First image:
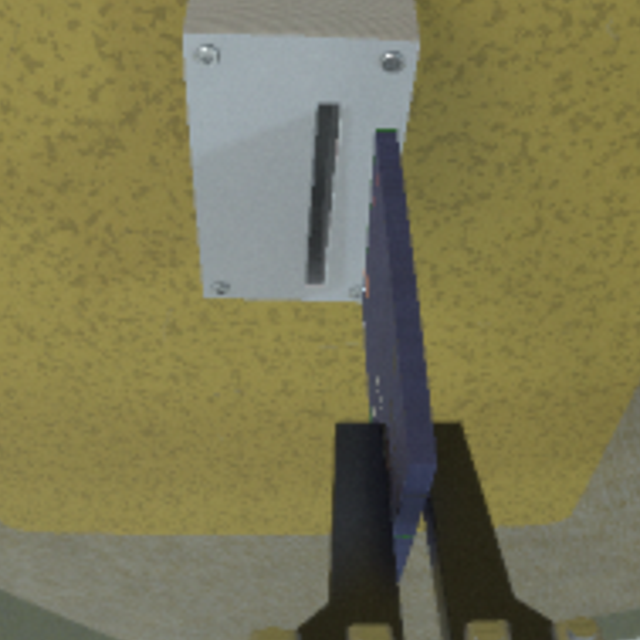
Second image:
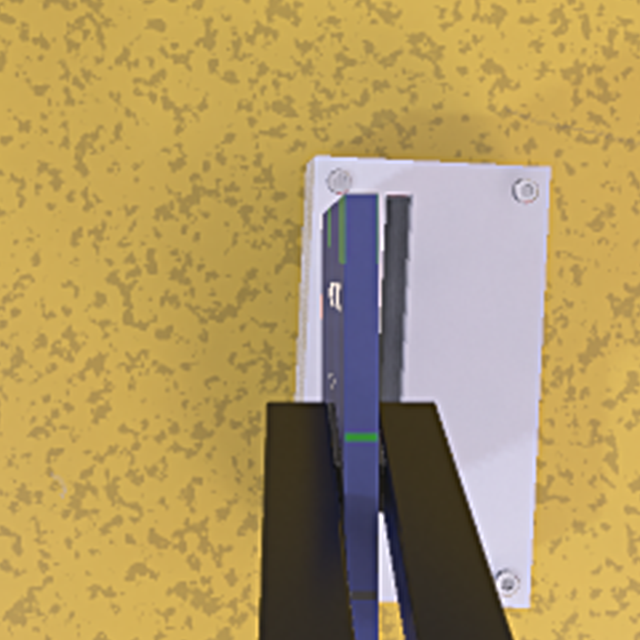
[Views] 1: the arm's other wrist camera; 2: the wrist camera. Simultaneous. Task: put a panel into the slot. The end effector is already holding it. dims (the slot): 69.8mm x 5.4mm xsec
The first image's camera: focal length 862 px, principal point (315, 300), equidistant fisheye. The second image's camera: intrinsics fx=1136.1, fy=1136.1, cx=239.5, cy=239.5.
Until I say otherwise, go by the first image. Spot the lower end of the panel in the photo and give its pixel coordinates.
(377, 228)

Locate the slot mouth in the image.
(321, 205)

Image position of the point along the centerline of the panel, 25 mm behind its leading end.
(385, 311)

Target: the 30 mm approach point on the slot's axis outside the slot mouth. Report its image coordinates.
(321, 298)

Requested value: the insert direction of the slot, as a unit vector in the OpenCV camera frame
[0.00, -0.81, 0.59]

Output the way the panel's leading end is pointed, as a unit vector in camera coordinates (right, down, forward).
[-0.03, -0.82, 0.57]

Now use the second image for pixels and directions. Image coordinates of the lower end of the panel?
(332, 380)

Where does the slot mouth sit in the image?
(390, 353)

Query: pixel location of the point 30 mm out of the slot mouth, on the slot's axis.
(411, 368)

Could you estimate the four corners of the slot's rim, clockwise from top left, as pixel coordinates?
(386, 194), (410, 195), (395, 512), (371, 511)

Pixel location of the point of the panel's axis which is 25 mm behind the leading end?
(339, 394)

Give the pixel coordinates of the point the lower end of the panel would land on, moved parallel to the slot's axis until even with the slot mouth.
(327, 374)

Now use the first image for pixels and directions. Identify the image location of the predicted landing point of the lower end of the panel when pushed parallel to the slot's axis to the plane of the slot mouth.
(375, 193)

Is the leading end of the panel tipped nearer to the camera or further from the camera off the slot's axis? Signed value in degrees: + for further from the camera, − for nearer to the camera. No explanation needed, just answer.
-1

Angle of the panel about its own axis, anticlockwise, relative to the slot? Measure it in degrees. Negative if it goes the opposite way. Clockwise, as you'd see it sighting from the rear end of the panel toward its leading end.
+3

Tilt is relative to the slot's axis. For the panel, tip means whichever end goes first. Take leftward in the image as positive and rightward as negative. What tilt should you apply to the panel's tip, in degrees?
-2°

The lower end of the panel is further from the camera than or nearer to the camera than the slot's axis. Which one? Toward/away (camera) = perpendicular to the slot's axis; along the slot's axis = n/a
nearer

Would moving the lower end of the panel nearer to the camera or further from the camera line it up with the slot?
further
